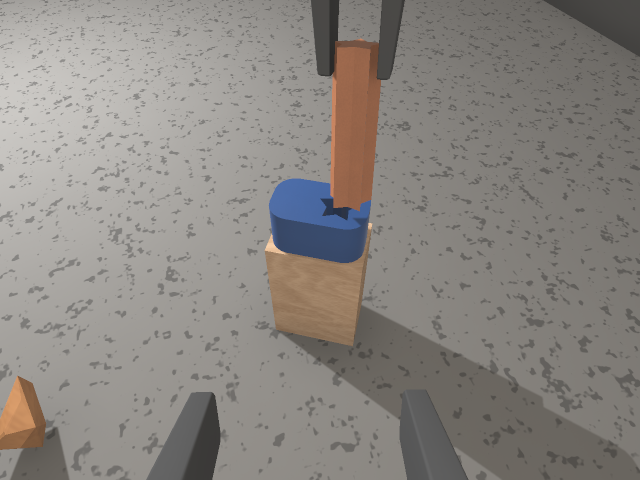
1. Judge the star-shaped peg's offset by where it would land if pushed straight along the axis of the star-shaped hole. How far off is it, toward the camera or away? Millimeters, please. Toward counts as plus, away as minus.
+6.3 mm
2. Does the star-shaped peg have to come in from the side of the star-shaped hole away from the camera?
No
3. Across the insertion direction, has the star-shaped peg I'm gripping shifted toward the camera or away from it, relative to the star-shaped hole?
It has shifted toward the camera.
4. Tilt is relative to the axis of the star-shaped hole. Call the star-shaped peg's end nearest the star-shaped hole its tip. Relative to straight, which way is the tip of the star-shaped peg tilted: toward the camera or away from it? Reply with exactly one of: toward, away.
toward
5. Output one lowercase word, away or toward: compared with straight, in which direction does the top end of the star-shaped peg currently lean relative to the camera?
away
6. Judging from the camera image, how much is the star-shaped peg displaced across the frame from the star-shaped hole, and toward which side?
6.1 mm toward the right
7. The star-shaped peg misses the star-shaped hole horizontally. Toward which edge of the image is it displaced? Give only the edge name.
right
